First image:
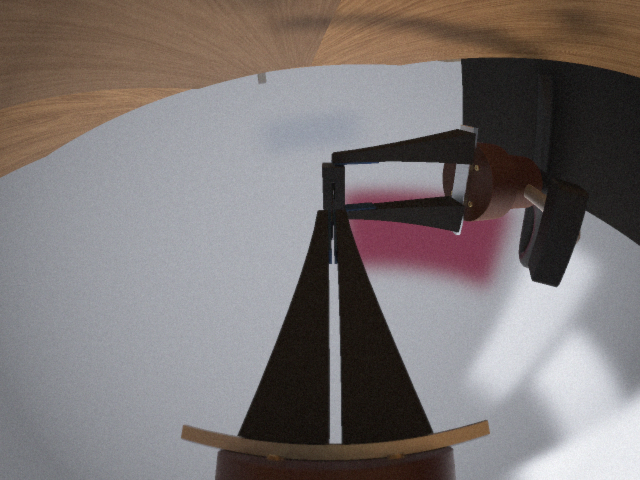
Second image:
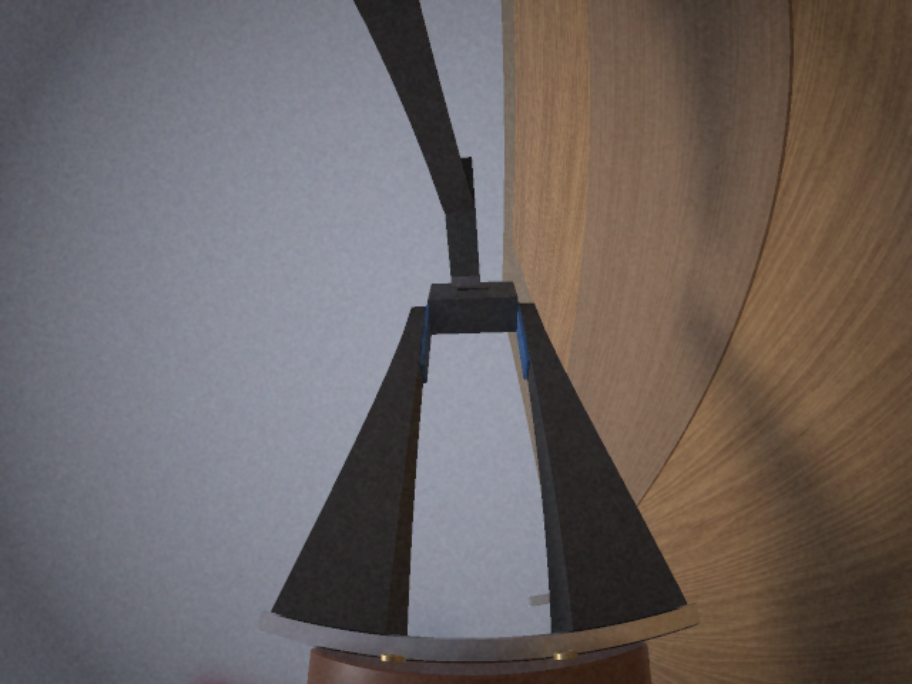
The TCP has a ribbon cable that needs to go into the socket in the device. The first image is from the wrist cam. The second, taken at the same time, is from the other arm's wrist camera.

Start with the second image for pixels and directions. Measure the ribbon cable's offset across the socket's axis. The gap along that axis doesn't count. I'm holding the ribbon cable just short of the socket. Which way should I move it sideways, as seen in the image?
Right.
